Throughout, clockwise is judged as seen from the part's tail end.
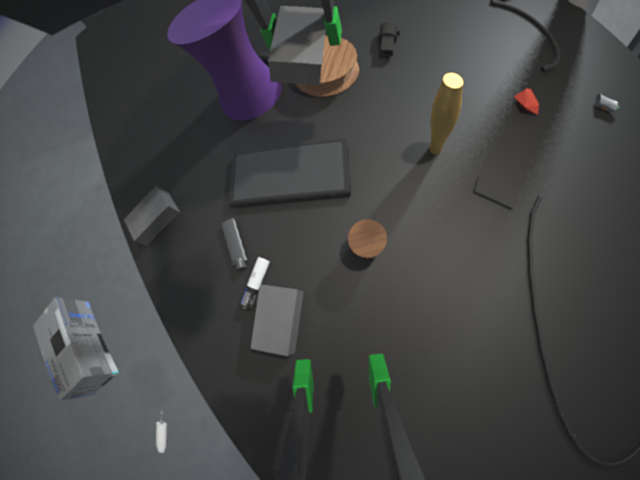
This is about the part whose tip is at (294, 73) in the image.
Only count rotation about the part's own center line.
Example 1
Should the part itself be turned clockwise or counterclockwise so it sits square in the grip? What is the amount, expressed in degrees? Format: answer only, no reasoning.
clockwise, 14 deg
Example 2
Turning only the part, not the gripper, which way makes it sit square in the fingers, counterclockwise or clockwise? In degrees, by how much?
clockwise, 14 deg
